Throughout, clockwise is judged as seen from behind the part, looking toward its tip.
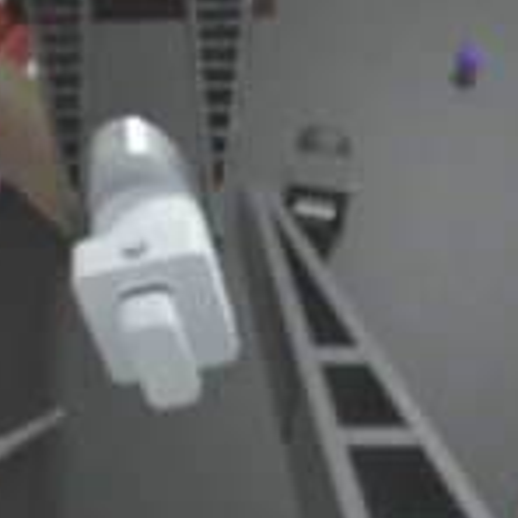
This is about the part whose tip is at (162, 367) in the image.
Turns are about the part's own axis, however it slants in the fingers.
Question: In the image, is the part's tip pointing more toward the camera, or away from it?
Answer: toward
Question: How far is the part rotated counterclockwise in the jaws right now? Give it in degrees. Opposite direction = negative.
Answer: -14
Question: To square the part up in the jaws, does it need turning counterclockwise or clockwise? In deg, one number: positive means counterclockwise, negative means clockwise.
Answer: 14
